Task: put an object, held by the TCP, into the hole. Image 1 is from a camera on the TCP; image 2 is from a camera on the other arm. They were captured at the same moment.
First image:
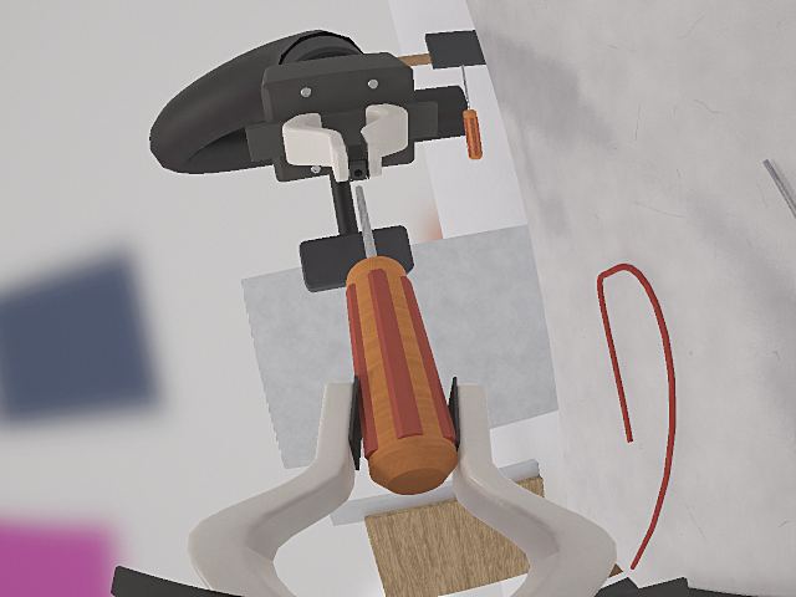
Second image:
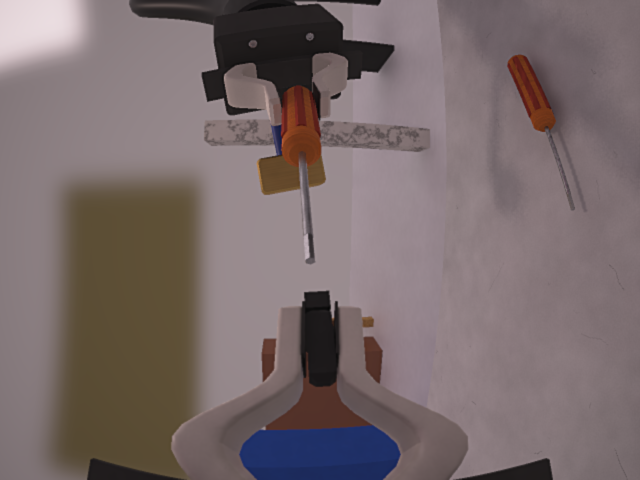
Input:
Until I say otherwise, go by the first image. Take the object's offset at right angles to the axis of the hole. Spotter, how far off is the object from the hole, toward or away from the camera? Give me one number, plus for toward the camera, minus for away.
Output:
-1.1 mm

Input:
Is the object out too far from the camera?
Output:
Yes

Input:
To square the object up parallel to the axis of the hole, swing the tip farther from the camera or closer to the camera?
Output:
closer

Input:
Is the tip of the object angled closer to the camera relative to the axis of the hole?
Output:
no

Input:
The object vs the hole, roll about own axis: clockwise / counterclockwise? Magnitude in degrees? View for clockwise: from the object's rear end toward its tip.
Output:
Hard to tell from this view: somewhere between 34° clockwise and 2° counterclockwise. A closer look or another angle would help.
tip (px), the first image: (358, 188)
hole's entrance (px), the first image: (358, 173)
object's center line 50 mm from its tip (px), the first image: (372, 258)
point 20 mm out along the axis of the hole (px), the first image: (363, 195)
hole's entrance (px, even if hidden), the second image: (316, 298)
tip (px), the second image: (310, 261)
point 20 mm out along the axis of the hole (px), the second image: (312, 243)
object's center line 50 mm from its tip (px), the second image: (302, 165)
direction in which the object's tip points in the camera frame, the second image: [0.08, 0.71, -0.70]
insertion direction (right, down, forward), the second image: [0.07, 0.73, -0.67]
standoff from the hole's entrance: 11.9 mm
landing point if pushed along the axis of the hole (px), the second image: (312, 296)
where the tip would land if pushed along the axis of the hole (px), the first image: (356, 176)
